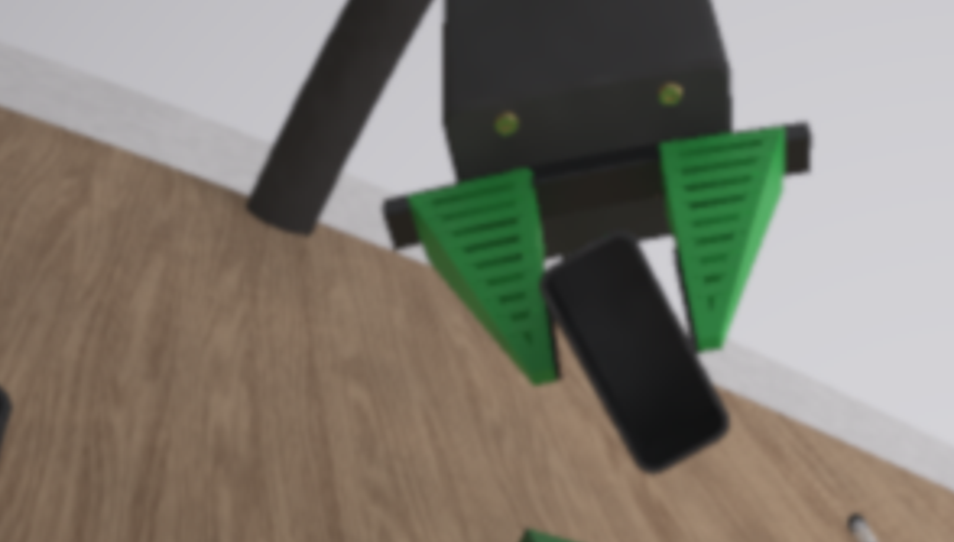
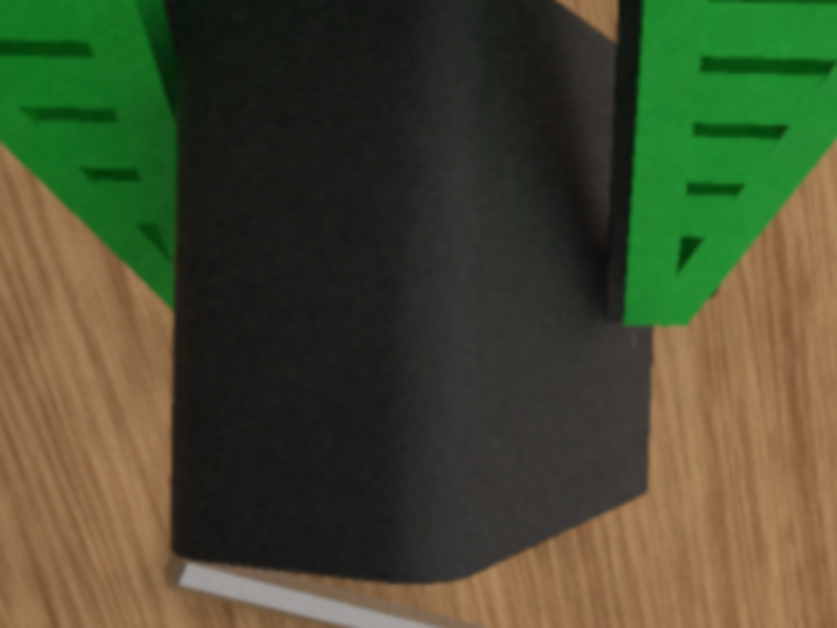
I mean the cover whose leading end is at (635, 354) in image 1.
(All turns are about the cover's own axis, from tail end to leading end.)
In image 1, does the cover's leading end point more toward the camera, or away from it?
toward
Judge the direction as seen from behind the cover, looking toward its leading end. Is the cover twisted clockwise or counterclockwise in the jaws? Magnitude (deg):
clockwise, 19 degrees
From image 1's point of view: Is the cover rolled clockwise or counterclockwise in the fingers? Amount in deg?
counterclockwise, 19 degrees
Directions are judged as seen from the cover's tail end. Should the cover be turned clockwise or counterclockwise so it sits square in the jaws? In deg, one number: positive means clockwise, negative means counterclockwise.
-19
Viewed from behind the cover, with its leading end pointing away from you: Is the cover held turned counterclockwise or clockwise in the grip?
clockwise
